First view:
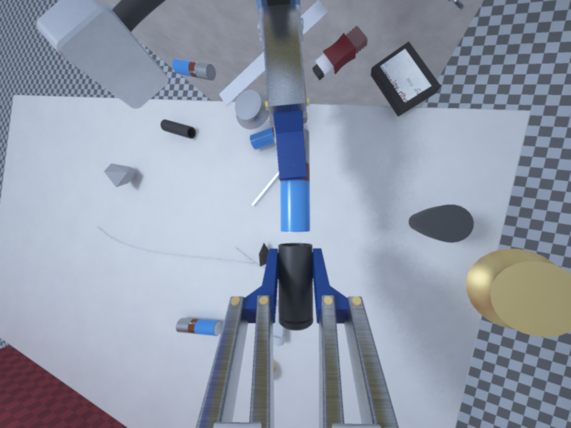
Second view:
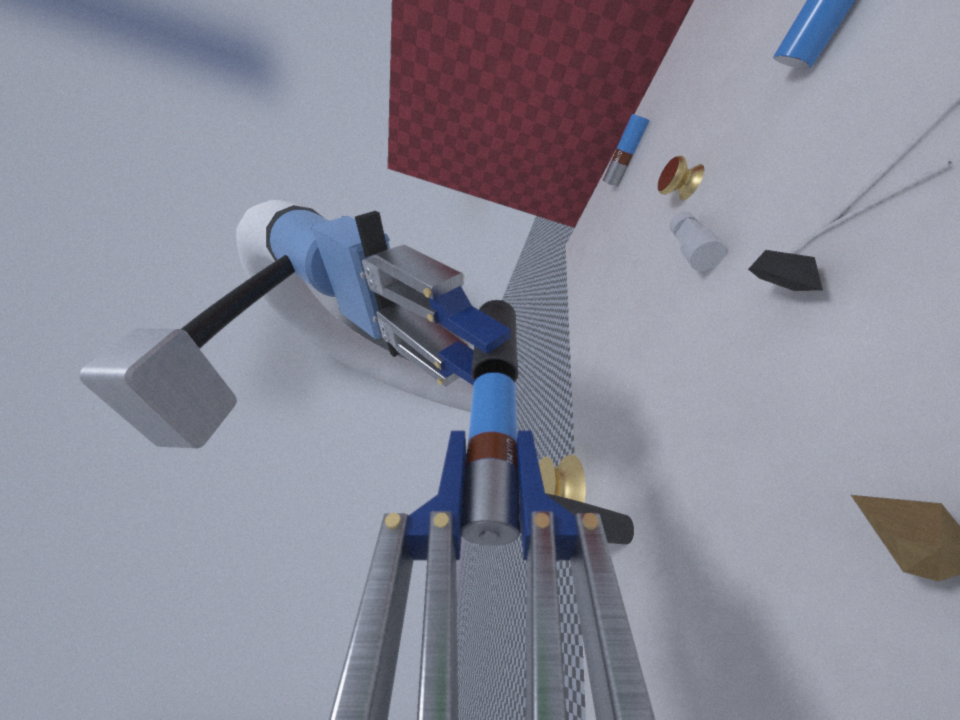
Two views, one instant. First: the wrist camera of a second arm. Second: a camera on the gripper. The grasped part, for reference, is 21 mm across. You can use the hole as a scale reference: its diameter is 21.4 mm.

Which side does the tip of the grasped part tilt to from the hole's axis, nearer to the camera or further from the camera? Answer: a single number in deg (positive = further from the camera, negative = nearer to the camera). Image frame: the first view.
0
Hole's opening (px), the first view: (295, 244)
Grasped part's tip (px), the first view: (295, 231)
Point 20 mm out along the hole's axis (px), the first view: (295, 215)
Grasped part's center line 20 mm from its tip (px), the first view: (295, 203)
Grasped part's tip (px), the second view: (494, 387)
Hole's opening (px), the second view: (494, 374)
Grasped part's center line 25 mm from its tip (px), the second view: (493, 428)
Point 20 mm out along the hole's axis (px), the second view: (493, 404)
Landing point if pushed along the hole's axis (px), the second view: (494, 374)
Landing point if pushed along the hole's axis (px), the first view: (295, 244)
